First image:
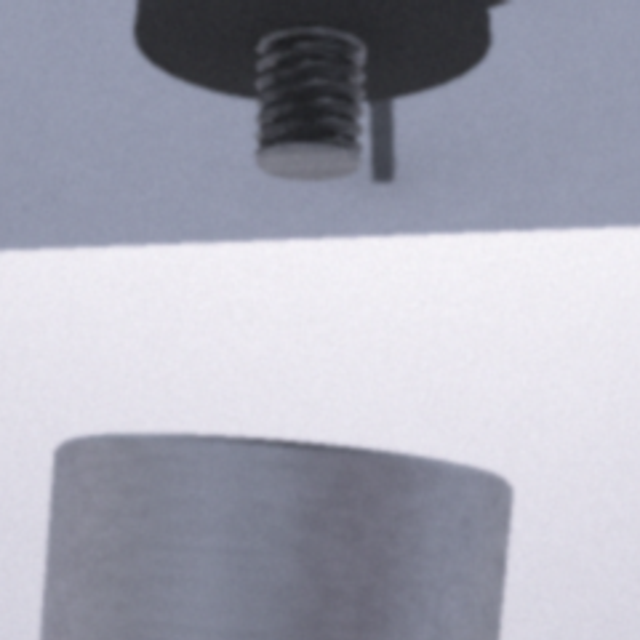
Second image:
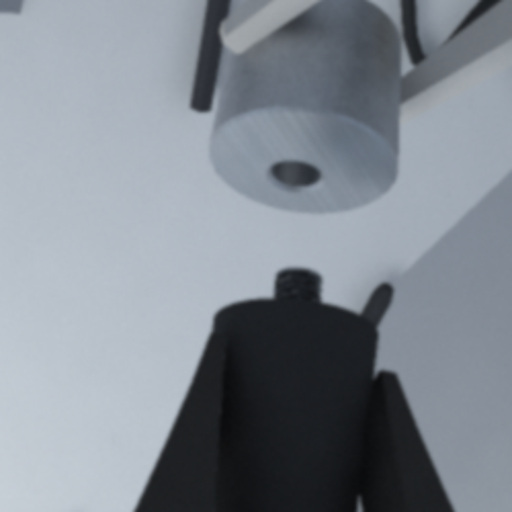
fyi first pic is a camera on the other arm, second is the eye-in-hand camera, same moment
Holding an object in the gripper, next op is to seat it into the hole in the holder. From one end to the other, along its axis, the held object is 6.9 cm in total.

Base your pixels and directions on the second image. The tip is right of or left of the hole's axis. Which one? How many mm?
right, 3.1 mm
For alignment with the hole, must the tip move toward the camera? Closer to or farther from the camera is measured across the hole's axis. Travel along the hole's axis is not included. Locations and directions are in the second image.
no
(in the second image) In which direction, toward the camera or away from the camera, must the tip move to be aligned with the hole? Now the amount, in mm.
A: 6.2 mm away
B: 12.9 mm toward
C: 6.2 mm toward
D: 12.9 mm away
A
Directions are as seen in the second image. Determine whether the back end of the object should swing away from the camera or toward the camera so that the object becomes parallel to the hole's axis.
toward
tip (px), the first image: [308, 166]
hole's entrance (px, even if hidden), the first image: [253, 467]
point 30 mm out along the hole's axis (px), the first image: [280, 148]
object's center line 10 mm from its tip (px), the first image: [311, 53]
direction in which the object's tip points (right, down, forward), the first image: [-0.03, 1.00, 0.06]
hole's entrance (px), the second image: [295, 177]
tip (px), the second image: [299, 276]
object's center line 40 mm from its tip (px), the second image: [282, 499]
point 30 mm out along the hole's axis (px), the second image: [280, 302]
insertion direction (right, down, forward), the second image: [0.13, -0.75, 0.65]
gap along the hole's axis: 26.7 mm
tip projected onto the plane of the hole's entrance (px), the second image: [311, 164]
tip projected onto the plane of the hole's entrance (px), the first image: [282, 463]
